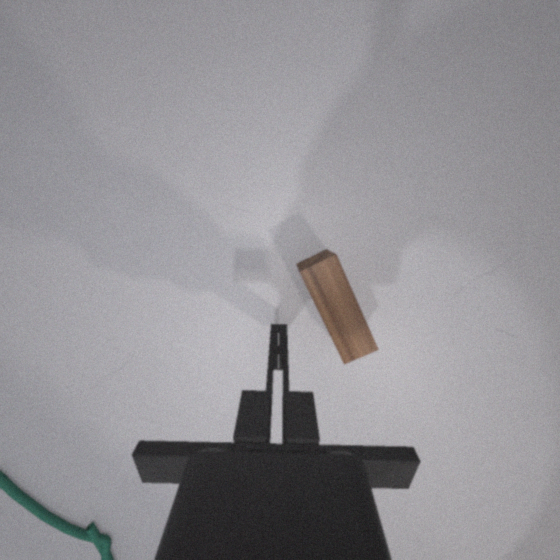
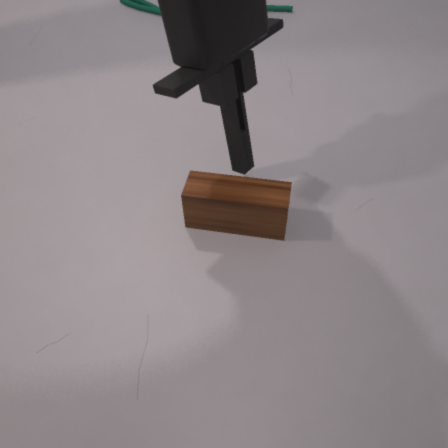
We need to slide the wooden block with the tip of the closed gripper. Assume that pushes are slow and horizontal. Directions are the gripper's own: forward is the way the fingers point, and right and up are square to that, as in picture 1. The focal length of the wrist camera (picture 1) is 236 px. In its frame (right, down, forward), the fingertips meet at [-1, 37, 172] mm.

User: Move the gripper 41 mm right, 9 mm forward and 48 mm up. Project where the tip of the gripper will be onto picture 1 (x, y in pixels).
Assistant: [340, 265]

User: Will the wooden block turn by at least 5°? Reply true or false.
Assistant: true

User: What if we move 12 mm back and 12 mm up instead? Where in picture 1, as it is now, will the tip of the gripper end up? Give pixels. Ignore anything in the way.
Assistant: [279, 325]

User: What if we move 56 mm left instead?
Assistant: [201, 328]

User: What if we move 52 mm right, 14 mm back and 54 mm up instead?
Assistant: [370, 269]
